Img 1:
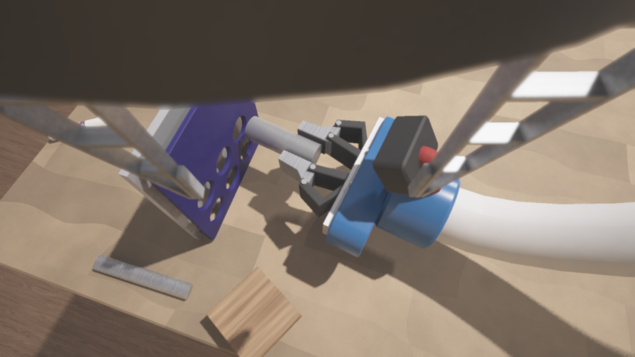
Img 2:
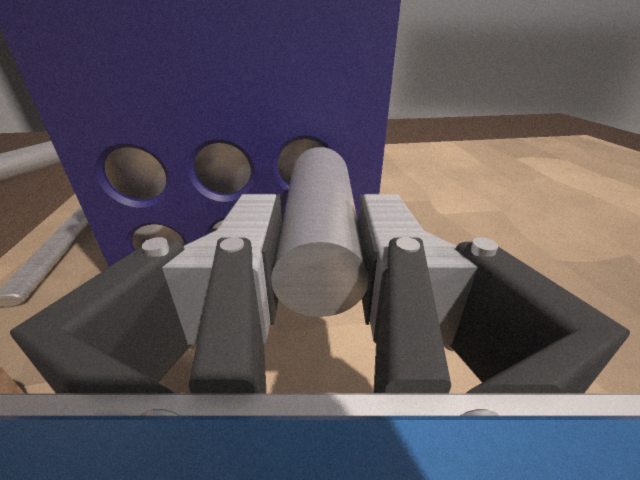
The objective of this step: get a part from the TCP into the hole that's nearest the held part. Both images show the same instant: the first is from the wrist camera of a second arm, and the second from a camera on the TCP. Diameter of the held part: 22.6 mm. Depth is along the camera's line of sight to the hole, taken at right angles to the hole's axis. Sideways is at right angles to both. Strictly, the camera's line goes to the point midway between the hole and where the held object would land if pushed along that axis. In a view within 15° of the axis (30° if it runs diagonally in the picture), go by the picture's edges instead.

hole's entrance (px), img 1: [239, 129]
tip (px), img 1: [251, 127]
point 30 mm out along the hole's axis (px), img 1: [270, 137]
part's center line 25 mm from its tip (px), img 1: [275, 138]
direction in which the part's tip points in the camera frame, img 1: [-0.89, -0.41, 0.19]
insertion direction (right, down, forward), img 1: [-0.95, -0.27, 0.13]
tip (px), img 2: [320, 174]
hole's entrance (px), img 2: [304, 167]
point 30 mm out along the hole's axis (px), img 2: [315, 197]
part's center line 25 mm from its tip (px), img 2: [320, 202]
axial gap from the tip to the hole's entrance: 9 mm
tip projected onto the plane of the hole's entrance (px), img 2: [316, 166]
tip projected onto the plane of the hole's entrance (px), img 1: [242, 125]

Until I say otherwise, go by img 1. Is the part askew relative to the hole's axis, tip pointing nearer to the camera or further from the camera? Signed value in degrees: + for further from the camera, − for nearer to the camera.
+5

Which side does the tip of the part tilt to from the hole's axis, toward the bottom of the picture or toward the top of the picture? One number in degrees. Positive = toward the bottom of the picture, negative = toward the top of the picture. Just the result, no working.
-8

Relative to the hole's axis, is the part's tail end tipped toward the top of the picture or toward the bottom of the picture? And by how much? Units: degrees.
8 degrees down

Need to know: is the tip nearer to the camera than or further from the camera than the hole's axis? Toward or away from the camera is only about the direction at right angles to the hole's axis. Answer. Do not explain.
further

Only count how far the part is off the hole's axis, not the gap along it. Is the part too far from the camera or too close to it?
Too far from the camera, by 3 mm.

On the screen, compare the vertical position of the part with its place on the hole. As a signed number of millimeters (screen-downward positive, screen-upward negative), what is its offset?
-4 mm

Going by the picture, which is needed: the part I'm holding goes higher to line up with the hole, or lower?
lower

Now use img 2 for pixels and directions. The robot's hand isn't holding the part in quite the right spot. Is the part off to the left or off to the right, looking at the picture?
It's off to the right.
